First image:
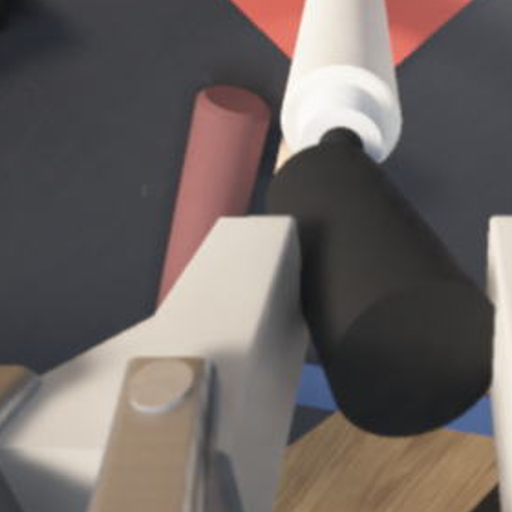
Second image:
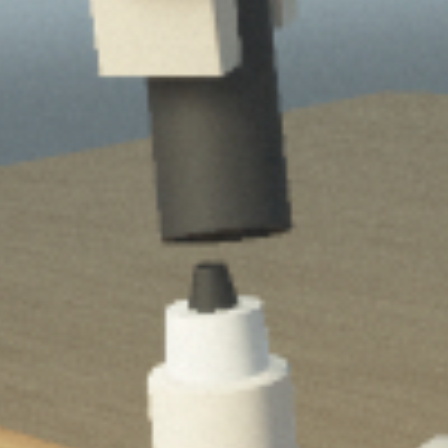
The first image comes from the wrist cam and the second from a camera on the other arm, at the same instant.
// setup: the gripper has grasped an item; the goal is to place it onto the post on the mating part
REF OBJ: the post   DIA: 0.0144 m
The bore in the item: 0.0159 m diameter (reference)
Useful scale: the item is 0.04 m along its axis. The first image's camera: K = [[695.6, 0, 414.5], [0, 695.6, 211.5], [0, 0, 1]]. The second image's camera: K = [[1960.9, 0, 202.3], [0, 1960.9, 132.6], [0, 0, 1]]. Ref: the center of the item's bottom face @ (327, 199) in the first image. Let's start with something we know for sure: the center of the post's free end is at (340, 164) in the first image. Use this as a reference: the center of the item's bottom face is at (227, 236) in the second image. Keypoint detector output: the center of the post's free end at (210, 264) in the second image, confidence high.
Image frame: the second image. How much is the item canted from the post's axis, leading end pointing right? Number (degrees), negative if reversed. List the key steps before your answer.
Leading end at (227, 236)
20 mm back along its center line: (212, 90)
If it were straight, that would be at (215, 89)
The difference has a component of 2.2 px left
At about 7.46 px/mm, that's 2.2 / 7.46 = 0.3 mm
Its rear end leans asin(0.3 / 20) = 1° that way, so its leading end points right
Final answer: 1

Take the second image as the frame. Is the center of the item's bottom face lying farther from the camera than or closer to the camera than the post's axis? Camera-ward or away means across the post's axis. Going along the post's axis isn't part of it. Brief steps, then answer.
The second image: leading end at (227, 236), post at (210, 264)
The first image: leading end at (327, 199), post at (340, 164)
Let g be the gap along the axis, d the offset away from the second image's camera, and s the offset to the right in the second image
s ≈ 2.5 mm
In the second image it looks 3.5 mm out along the axis: 0.98 g + 0.21 d = 3.5
In the first image it looks -1.6 mm across the axis (right is positive): 0.91 d + 0.42 s = -1.6
Solving: g = 4.2 mm, d = -2.9 mm
Final answer: Closer

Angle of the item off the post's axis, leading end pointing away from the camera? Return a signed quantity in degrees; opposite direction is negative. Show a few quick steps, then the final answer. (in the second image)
If it were straight, the item would be seen about 79° from end-on
It's seen about 95° from end-on
Its rear end leans 95 - 79 = 16° farther from the camera, so its leading end points closer to the camera
Final answer: -16
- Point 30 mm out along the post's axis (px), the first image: (336, 290)
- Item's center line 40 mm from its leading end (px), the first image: (420, 361)
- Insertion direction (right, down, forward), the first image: [-0.08, -0.52, 0.85]
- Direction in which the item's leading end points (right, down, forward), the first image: [-0.33, -0.40, 0.86]
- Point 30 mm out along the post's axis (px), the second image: (192, 45)
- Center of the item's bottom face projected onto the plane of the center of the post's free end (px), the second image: (229, 267)
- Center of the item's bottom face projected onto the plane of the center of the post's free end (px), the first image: (328, 185)
